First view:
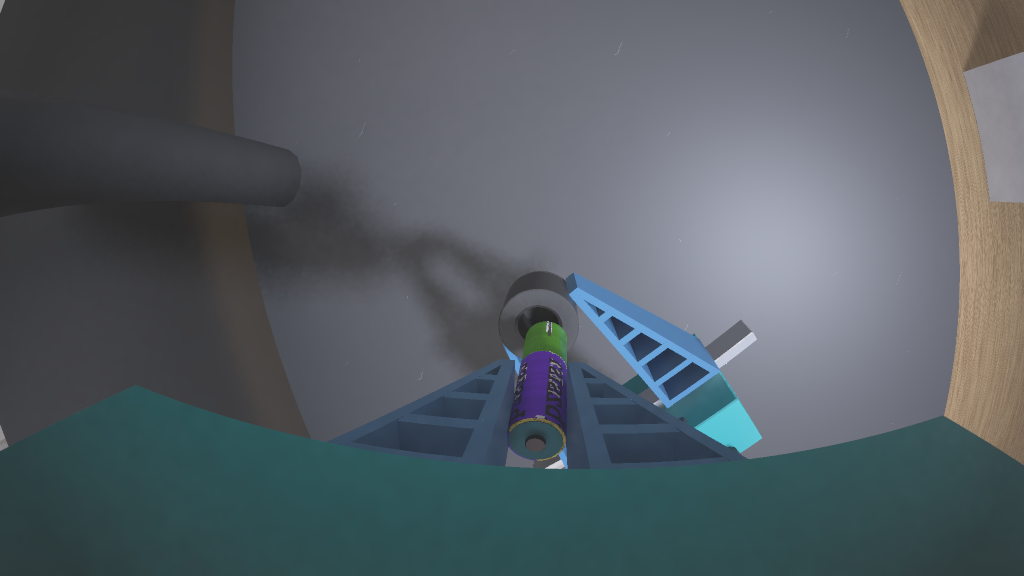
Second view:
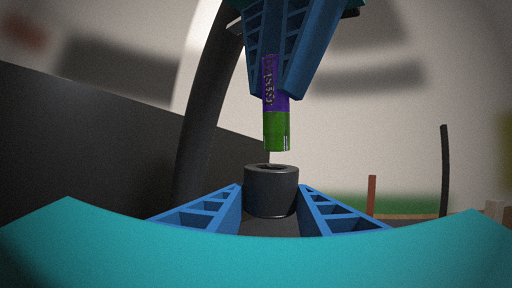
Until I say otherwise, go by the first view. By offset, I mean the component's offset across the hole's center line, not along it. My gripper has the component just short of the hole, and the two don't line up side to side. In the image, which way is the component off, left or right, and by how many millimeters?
Right, 3 mm

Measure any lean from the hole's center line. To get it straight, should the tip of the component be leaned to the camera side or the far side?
Lean it 3° to the far side.

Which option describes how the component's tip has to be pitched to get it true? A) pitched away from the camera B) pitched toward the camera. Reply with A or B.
A
